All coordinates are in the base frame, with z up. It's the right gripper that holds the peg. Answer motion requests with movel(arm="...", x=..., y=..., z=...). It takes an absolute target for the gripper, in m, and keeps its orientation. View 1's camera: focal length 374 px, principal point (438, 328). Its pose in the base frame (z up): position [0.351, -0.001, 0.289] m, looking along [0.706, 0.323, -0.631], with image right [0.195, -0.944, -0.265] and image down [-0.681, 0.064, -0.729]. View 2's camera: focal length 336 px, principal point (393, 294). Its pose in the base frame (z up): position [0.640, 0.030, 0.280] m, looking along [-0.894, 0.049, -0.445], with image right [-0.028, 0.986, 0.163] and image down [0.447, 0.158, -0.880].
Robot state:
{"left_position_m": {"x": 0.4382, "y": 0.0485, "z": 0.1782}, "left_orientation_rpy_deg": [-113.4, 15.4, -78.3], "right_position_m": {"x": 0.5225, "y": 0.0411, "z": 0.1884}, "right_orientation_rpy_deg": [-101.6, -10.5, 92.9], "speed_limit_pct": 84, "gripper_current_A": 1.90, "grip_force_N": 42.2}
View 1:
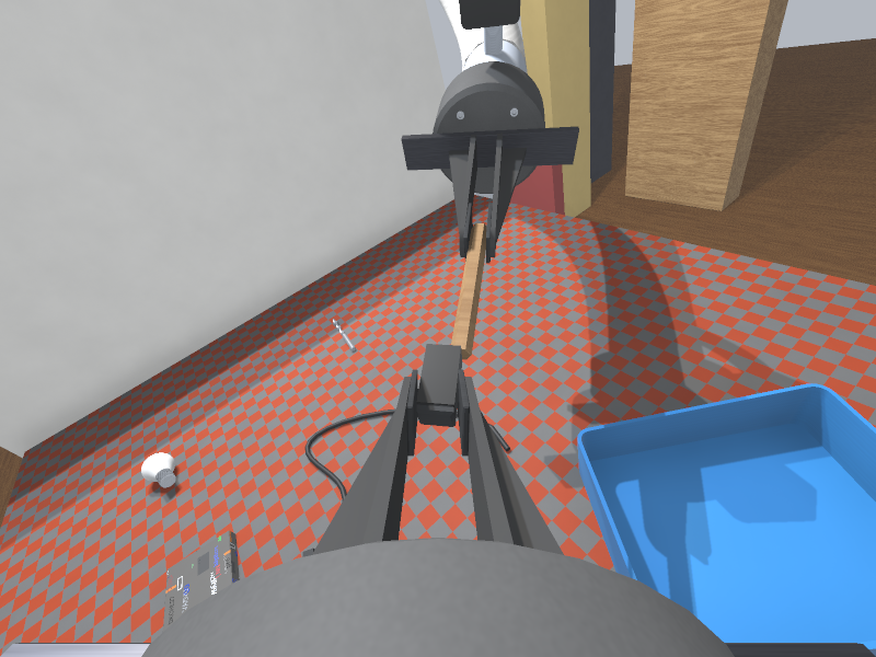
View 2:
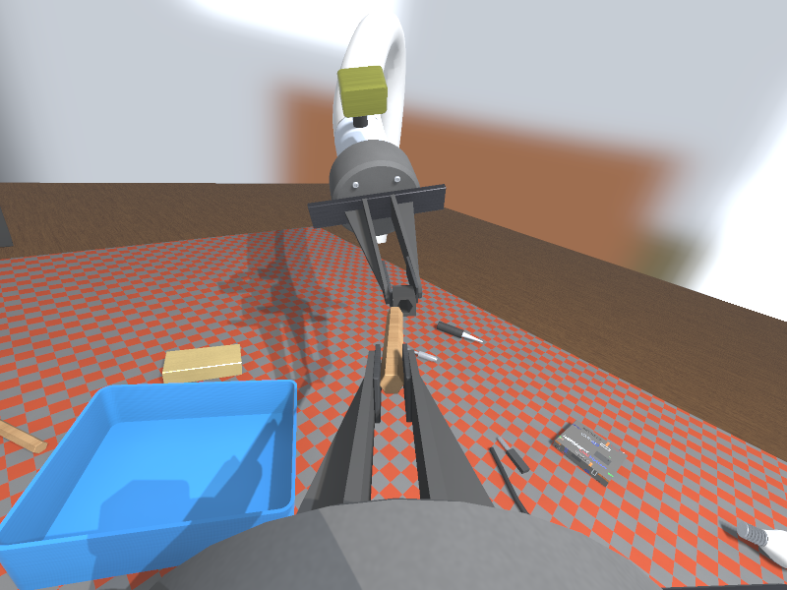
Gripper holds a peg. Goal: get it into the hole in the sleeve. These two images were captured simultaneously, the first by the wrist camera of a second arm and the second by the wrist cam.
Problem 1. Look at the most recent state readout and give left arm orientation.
[-113.4, 15.4, -78.3]
